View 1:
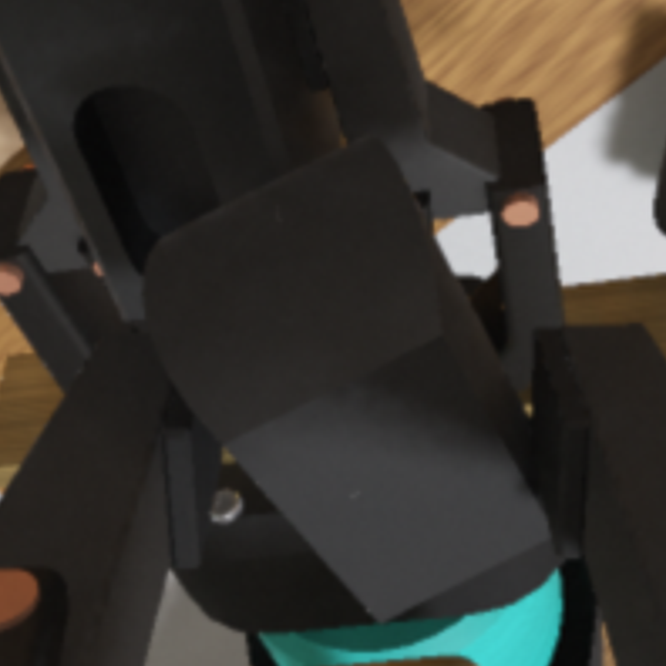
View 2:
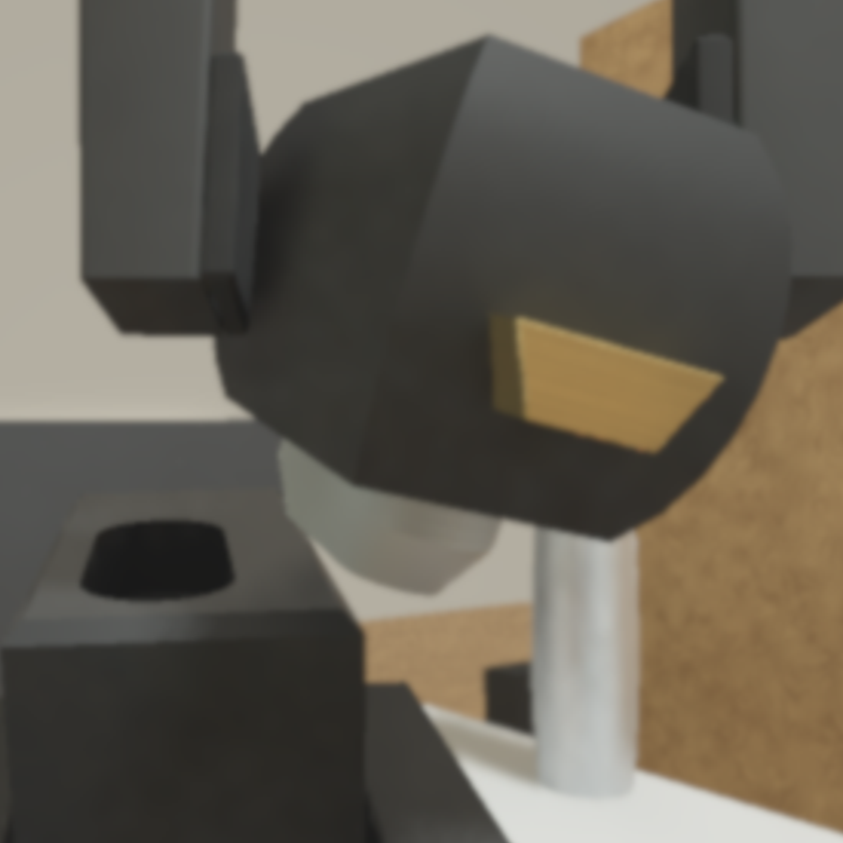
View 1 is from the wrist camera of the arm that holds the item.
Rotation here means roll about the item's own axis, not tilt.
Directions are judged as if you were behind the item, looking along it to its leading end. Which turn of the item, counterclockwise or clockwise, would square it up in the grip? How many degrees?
clockwise, 22°
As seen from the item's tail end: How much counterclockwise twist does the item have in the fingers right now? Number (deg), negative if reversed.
22
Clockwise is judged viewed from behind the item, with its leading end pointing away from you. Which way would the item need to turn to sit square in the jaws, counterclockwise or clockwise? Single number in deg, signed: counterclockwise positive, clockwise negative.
-22
